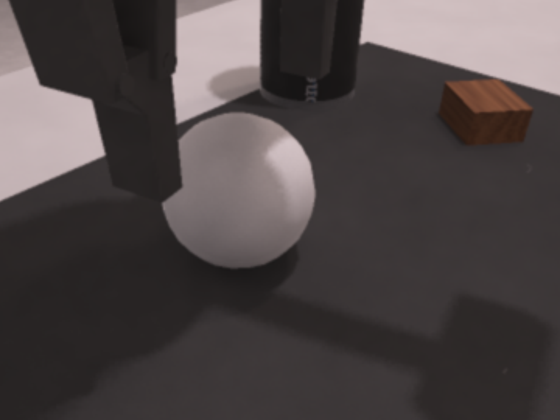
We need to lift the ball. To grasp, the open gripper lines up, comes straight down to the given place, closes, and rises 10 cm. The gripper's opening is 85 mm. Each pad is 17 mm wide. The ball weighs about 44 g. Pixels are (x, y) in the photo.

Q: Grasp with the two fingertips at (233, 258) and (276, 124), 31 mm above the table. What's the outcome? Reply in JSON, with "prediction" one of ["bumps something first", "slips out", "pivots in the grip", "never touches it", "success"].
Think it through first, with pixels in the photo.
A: Way in: clear.
The fingers overlap it by 21 mm from their tips.
Width at the pads: 50 mm
Once gripped, the pads press on it about 10° from head-on.
Weight: about 44 g
Center of mass: (238, 191), 7 mm horizontally from the middle of where it's gripped
The pads can hold that.
Answer: {"prediction": "success"}
